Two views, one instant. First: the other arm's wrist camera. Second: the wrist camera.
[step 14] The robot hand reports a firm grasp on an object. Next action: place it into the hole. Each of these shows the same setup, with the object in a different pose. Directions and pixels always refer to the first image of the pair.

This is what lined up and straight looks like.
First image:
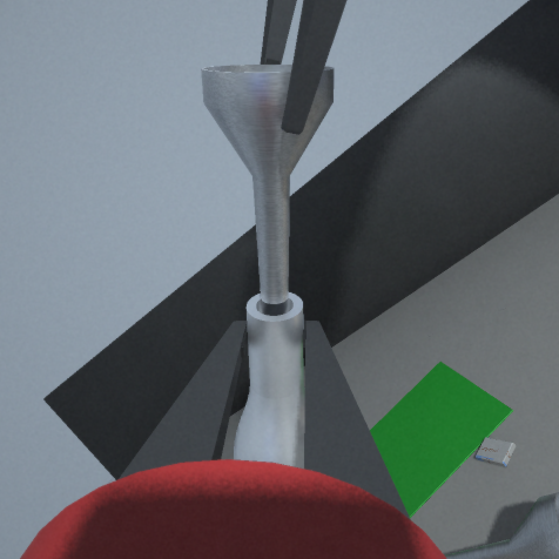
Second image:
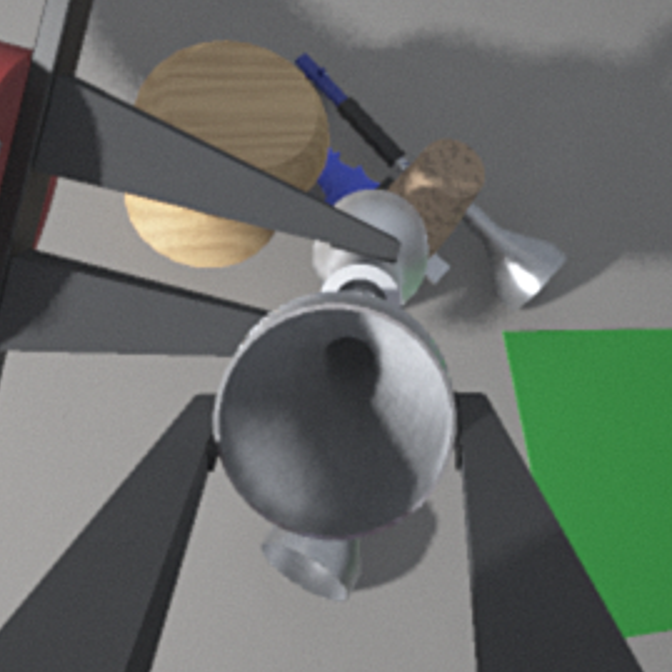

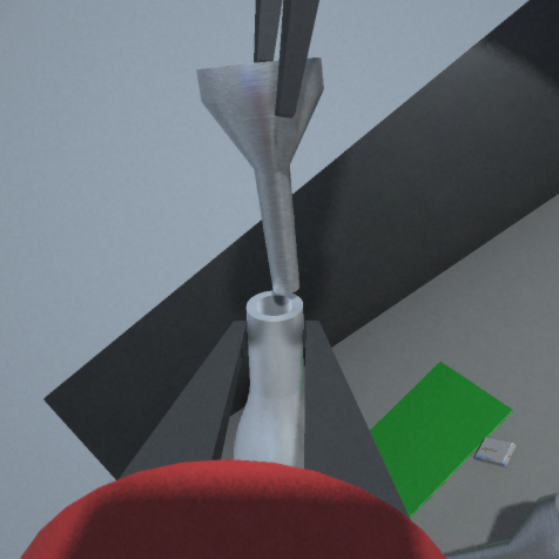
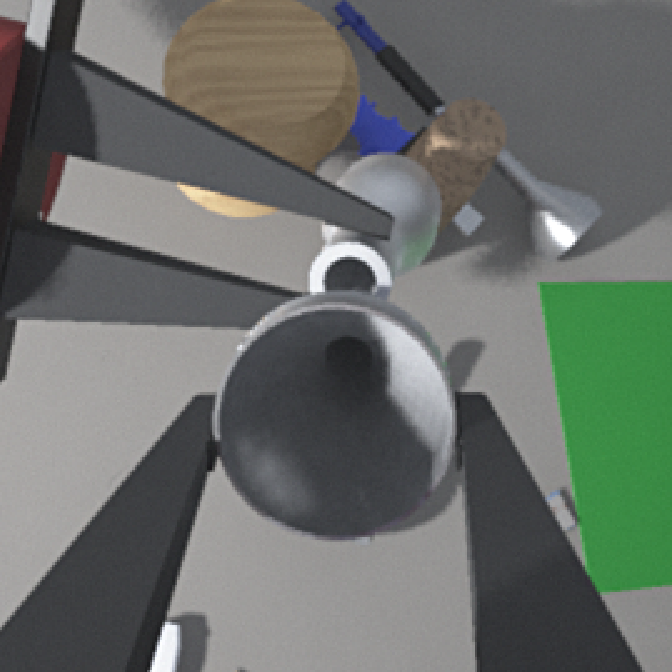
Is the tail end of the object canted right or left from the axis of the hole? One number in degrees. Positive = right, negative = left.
-5
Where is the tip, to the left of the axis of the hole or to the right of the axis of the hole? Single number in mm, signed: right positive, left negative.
4.4
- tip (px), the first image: (286, 287)

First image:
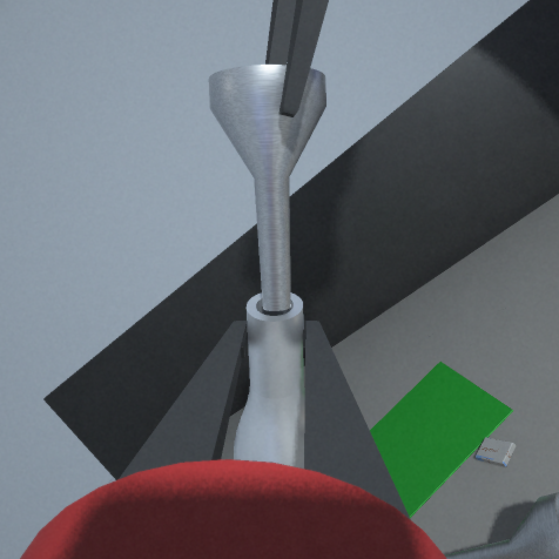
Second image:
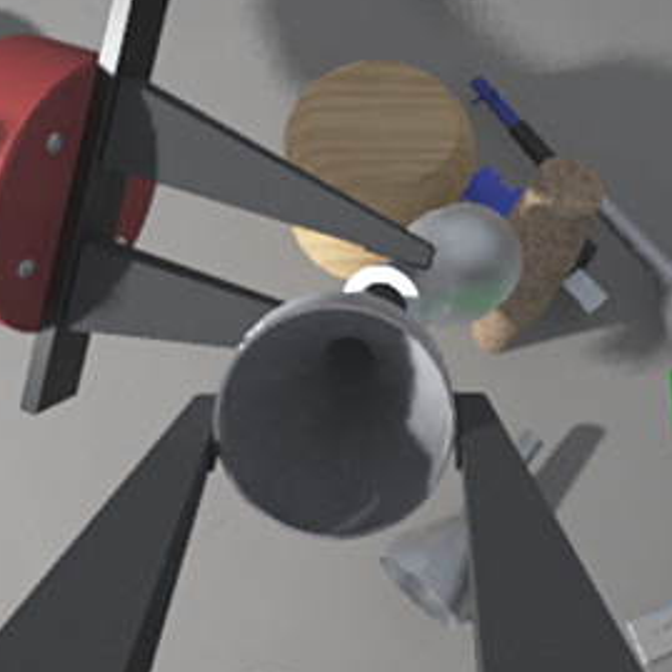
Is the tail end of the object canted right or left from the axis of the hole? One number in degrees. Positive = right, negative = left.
-1
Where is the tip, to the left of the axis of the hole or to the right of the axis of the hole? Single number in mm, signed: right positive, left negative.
0.7
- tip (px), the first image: (276, 307)

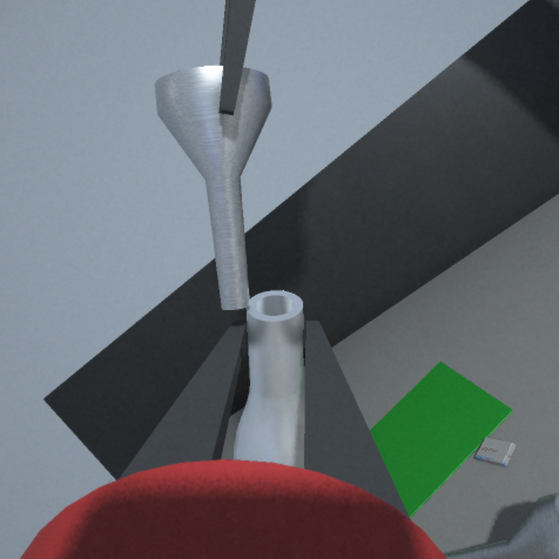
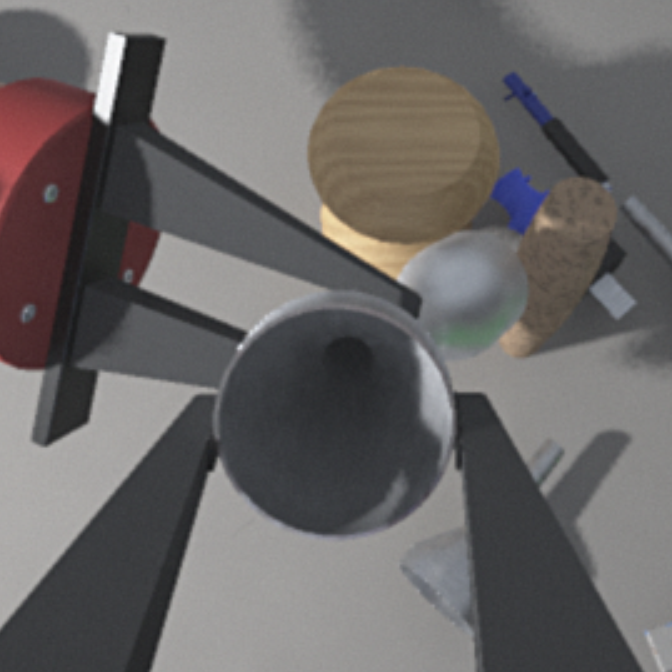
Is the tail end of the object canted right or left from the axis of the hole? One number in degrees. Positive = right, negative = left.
-3
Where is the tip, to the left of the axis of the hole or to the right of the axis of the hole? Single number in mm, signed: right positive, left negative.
-13.8
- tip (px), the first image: (235, 306)

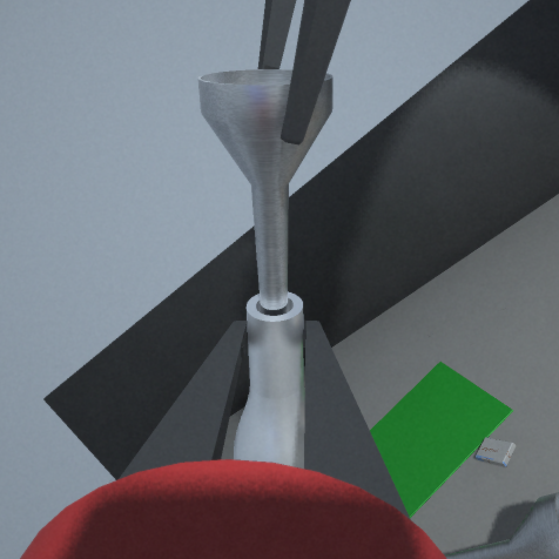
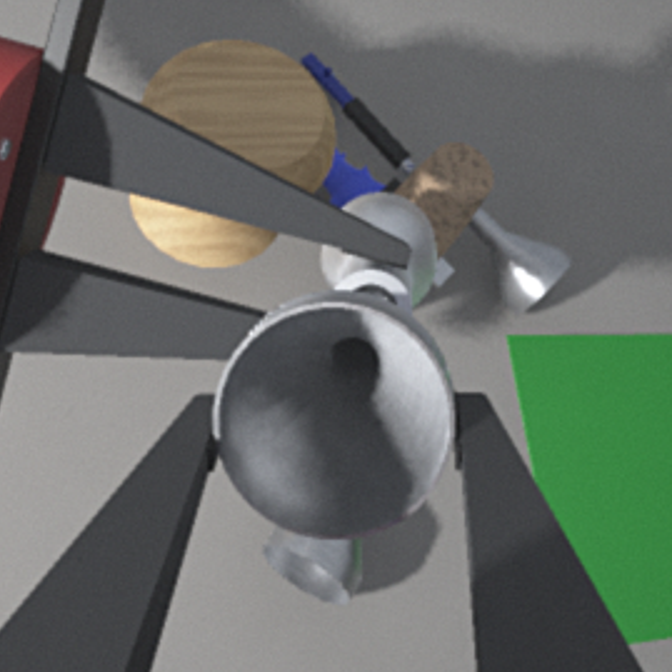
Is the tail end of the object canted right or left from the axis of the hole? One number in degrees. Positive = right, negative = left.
0
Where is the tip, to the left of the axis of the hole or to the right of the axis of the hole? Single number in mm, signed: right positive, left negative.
-0.3
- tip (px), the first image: (273, 302)
